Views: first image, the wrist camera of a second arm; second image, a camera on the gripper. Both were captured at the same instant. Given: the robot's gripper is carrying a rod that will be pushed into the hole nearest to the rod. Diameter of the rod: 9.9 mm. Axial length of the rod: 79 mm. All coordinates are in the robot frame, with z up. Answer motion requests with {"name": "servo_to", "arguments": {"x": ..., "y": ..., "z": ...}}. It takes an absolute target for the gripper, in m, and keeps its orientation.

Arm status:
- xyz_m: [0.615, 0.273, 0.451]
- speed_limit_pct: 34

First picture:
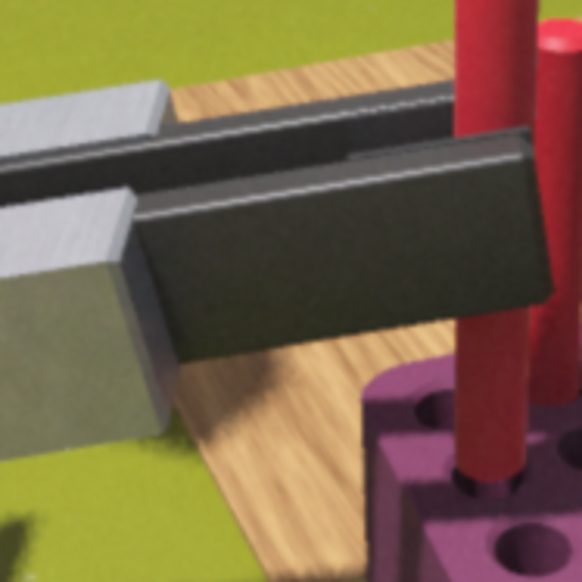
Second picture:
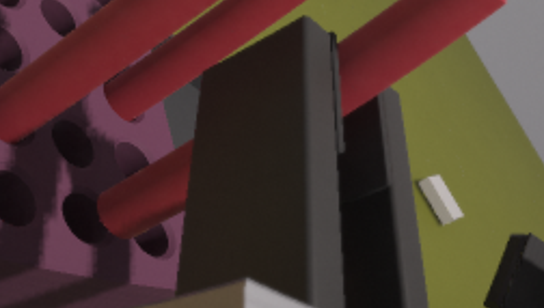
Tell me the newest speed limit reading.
34%
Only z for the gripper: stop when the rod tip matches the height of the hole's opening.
{"name": "servo_to", "arguments": {"x": 0.615, "y": 0.273, "z": 0.448}}
